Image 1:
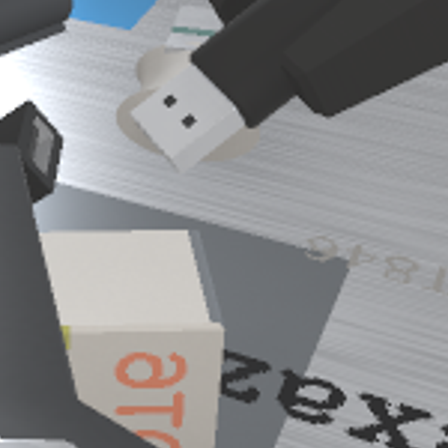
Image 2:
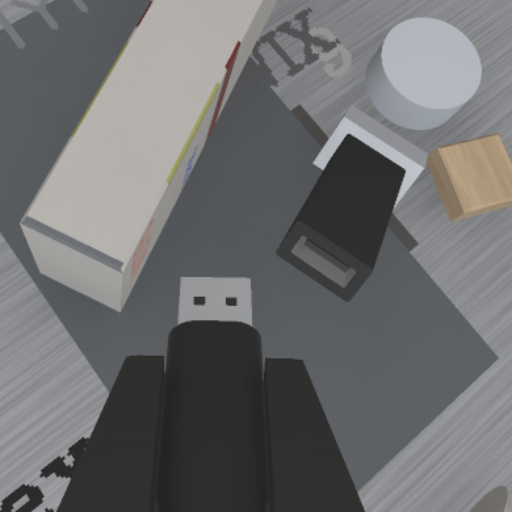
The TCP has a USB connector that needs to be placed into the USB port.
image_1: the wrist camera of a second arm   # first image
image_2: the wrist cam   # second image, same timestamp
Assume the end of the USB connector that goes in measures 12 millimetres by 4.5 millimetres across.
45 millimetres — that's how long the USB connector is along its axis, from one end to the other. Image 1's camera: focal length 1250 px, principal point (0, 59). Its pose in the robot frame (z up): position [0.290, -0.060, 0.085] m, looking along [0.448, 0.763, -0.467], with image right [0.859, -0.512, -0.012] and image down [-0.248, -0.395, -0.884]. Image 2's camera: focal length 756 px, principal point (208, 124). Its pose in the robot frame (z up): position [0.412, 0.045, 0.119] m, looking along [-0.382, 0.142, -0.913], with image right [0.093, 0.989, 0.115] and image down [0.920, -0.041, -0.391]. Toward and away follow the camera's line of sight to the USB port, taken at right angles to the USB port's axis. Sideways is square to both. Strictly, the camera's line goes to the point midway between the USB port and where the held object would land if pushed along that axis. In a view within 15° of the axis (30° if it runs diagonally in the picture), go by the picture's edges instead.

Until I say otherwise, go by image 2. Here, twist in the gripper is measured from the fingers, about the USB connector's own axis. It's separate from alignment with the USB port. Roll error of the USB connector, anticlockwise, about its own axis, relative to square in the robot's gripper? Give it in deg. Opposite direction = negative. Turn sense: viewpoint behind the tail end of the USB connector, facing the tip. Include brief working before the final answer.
Across its tip, its midline runs from (180, 285) to (250, 286)
Square in the fingers, that would run from (180, 285) to (250, 286)
So it's rolled about 0°
Answer: 0
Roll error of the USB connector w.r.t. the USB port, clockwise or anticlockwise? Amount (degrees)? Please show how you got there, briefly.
Across its tip, its midline runs from (180, 285) to (250, 286)
Matched to the USB port, that would run from (184, 274) to (246, 296)
So it's rolled about 25° anticlockwise
Answer: anticlockwise, 25°
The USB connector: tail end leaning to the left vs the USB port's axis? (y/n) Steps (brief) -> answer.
Tip at (215, 285)
30 mm back along its center line: (213, 442)
If it were straight, that would be at (140, 397)
The difference has a component of 85.1 px to the right
At about 7.27 px/mm, that's 85.1 / 7.27 = 11.7 mm
Its tail end leans asin(11.7 / 30) = 23° that way, so its tip points to the left
Answer: no
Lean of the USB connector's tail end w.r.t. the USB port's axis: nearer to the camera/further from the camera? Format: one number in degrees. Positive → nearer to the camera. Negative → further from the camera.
-5
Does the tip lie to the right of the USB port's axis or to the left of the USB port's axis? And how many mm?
left, 14.8 mm
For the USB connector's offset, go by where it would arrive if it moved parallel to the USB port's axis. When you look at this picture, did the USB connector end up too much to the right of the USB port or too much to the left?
left
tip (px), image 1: (154, 143)
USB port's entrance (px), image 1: (40, 144)
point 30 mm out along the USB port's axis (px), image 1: (193, 48)
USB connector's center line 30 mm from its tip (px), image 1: (315, 16)
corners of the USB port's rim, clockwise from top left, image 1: (36, 114), (54, 135), (45, 175), (26, 154)
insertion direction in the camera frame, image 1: [-0.76, 0.51, 0.40]
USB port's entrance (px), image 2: (323, 261)
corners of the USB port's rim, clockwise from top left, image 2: (302, 234), (357, 271), (343, 288), (290, 252)
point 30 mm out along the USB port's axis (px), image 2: (280, 354)
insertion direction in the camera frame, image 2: [0.36, -0.33, 0.87]
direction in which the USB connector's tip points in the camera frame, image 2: [0.02, -0.55, 0.83]
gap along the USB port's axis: 20.8 mm
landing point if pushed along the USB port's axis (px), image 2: (252, 231)
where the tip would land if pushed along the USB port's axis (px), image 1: (43, 210)
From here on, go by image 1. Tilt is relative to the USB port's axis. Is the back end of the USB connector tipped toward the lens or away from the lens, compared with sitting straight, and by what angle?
Away from the lens, 22°
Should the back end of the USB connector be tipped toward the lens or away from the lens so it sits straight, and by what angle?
Toward the lens, 22°
